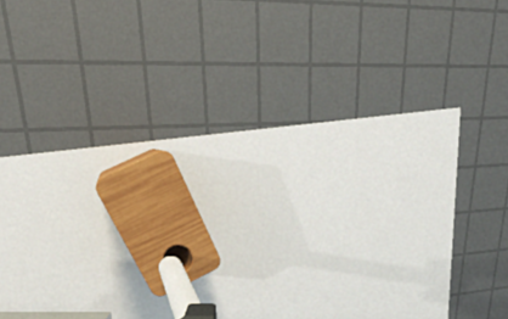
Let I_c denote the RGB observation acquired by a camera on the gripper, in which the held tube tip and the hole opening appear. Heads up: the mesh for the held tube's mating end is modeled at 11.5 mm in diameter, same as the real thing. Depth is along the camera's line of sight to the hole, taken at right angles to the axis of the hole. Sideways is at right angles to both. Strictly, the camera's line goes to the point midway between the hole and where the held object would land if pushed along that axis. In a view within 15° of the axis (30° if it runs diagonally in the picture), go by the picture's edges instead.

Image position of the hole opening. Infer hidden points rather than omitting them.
(178, 259)

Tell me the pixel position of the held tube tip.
(170, 266)

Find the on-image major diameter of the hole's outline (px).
29 px

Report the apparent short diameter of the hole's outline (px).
28 px

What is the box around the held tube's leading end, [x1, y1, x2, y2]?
[159, 257, 180, 276]

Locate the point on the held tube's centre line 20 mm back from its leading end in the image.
(175, 280)

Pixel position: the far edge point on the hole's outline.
(184, 271)

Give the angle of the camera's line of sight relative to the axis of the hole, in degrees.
16 deg

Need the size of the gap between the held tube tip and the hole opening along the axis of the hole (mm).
5 mm

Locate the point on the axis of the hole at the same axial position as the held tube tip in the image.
(179, 261)

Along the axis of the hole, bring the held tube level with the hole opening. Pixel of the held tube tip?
(169, 264)

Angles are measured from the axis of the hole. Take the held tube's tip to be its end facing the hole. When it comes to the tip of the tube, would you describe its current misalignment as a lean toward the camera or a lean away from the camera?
Toward
